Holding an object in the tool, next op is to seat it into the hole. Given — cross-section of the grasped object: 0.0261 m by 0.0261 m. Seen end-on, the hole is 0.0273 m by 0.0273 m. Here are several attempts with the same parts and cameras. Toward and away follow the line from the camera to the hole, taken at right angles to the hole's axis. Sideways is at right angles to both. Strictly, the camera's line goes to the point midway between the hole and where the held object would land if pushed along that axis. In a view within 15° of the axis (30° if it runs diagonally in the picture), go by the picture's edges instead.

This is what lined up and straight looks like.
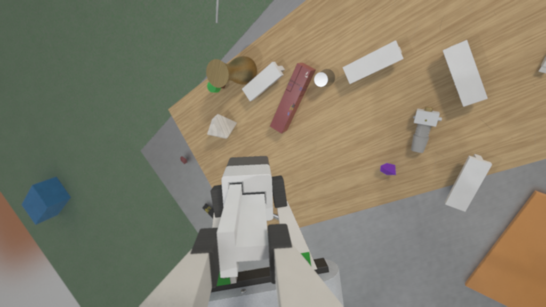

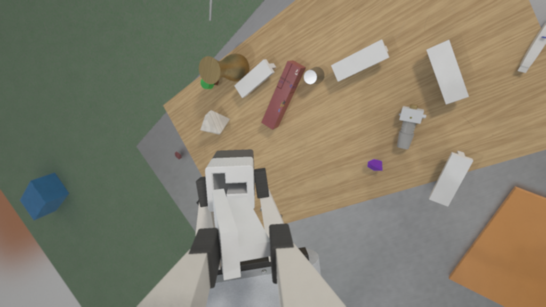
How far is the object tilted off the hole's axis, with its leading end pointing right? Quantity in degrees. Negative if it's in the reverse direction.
-10
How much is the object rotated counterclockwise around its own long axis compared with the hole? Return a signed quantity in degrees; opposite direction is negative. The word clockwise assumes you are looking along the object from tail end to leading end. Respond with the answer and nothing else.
0
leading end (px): (230, 204)

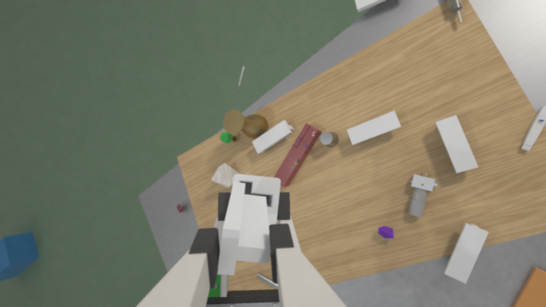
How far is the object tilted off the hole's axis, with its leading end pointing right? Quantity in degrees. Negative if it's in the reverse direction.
0
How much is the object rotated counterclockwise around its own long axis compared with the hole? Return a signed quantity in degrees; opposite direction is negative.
-2
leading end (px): (248, 199)

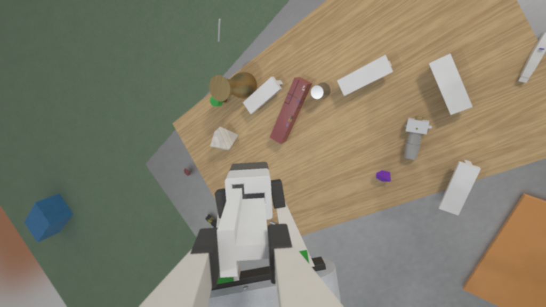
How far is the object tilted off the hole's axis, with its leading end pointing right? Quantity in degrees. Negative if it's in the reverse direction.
0
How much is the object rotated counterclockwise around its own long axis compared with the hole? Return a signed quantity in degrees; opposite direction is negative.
-1
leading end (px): (248, 204)

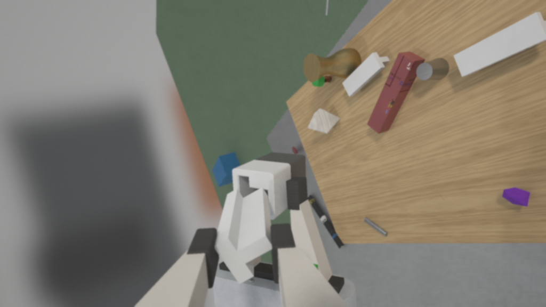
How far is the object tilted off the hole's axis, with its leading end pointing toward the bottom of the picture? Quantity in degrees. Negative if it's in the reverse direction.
-17
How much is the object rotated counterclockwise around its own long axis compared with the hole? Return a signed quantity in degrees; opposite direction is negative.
27
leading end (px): (250, 199)

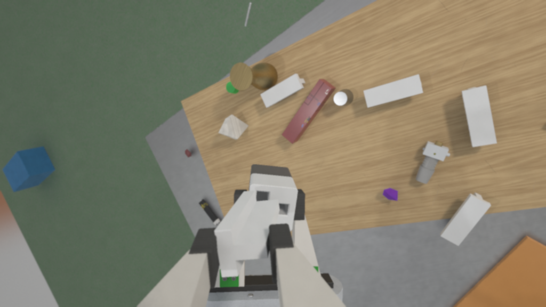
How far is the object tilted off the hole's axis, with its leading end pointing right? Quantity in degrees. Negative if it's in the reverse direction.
9
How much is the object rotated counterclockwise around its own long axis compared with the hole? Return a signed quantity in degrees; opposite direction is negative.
14
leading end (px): (262, 206)

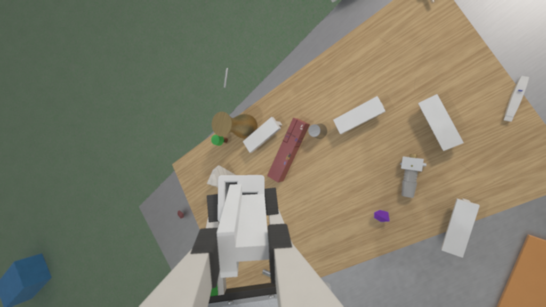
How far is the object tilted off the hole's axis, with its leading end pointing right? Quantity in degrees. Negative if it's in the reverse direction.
0
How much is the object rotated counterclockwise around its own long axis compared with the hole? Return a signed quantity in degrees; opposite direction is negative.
3
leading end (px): (247, 199)

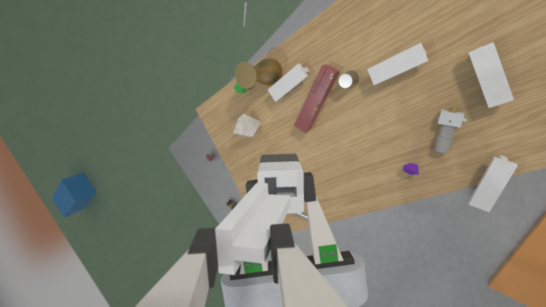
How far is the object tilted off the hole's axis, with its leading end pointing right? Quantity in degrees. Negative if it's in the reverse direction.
13
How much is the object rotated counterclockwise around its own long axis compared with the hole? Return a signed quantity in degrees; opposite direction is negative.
0
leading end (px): (273, 199)
